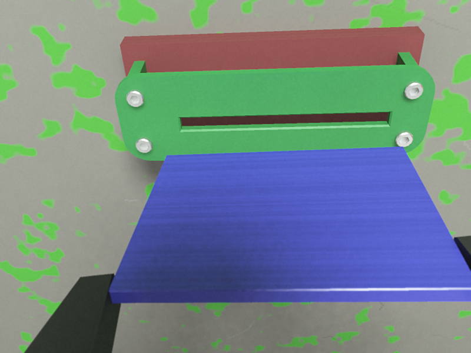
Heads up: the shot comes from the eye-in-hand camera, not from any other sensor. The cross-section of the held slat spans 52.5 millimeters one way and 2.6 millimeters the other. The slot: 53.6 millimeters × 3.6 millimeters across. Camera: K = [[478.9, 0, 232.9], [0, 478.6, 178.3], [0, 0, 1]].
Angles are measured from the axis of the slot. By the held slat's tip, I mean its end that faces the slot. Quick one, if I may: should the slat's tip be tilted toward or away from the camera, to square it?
Toward
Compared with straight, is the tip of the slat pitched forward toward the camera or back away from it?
The tip is pitched back away from the camera.
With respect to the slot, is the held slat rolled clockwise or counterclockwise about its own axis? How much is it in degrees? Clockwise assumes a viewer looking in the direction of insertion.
Counterclockwise, 2 degrees
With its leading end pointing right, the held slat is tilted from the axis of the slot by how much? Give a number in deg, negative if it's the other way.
+1
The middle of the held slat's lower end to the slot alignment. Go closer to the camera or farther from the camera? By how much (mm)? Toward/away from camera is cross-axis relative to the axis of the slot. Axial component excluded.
Farther, 2 mm
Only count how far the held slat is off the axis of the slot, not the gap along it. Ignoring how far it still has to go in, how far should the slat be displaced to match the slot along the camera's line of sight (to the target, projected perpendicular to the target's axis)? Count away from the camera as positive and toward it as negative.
+2 mm
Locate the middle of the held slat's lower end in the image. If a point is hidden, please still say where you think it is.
[282, 155]
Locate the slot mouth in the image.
[283, 122]
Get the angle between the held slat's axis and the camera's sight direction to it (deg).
27 degrees
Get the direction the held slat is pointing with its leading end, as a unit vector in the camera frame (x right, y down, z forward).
[0.07, -0.49, 0.87]
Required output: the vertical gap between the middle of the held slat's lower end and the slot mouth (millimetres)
18 mm
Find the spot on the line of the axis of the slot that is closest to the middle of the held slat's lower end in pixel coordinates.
[288, 161]
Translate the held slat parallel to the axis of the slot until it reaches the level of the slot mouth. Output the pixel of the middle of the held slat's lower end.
[278, 116]
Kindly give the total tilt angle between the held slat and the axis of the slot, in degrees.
8 degrees
